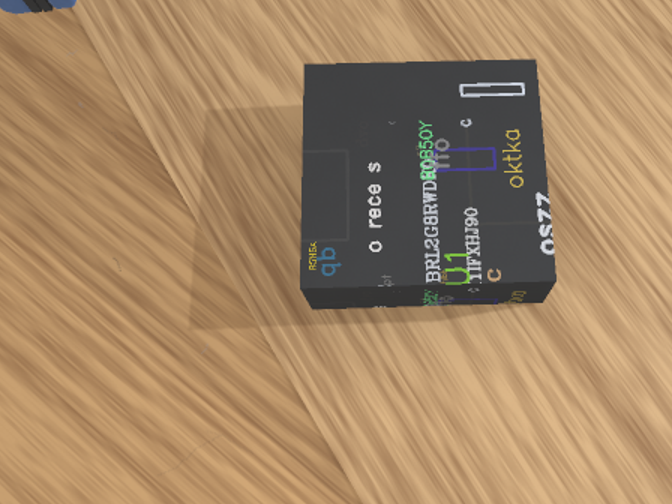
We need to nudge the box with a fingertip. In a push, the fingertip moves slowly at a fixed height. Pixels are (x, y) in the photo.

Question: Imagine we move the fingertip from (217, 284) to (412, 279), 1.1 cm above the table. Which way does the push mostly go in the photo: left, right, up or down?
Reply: right

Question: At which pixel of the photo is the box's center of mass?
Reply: (424, 184)

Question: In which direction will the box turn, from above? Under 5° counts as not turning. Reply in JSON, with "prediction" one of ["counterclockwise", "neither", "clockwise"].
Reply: {"prediction": "counterclockwise"}
